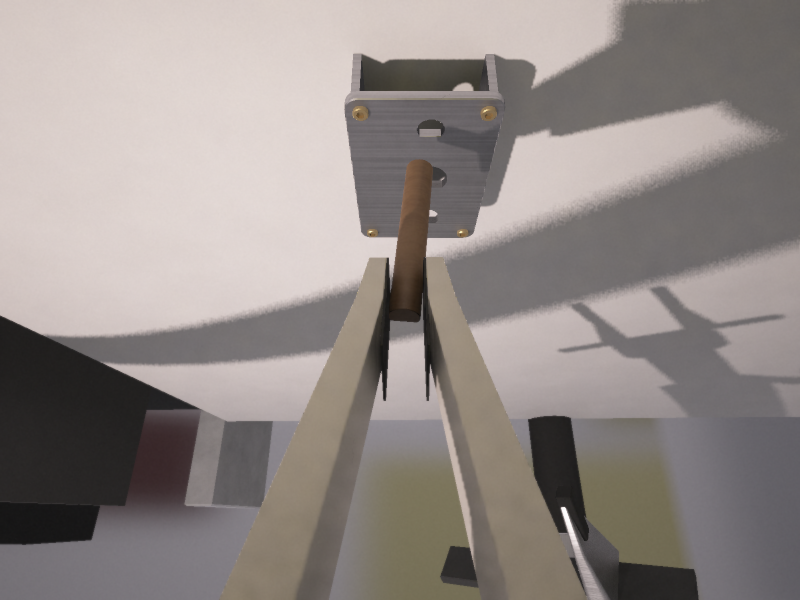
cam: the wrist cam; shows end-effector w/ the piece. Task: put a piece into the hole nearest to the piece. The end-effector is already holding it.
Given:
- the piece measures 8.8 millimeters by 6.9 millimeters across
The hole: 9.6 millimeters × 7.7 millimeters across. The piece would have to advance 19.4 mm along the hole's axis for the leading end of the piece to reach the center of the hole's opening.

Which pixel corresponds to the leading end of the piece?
(419, 169)
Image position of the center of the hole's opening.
(430, 130)
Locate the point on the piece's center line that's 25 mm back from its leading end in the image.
(413, 227)
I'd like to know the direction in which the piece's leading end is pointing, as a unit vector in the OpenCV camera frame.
[0.10, -0.85, 0.52]
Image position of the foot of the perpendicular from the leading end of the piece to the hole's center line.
(432, 174)
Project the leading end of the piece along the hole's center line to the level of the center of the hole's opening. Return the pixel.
(419, 124)
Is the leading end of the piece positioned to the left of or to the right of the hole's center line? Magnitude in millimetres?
4 mm left
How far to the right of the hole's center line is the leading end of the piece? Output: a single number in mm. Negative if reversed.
-4
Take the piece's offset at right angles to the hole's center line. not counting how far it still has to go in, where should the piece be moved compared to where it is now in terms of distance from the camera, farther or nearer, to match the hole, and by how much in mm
farther, 3 mm
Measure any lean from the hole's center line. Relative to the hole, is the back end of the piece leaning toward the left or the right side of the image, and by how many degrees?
Toward the left side, 5 degrees
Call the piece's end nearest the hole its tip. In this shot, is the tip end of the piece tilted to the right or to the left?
It's tilted to the right.
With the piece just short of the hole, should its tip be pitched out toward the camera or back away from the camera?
Out toward the camera
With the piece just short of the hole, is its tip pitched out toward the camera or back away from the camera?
Back away from the camera
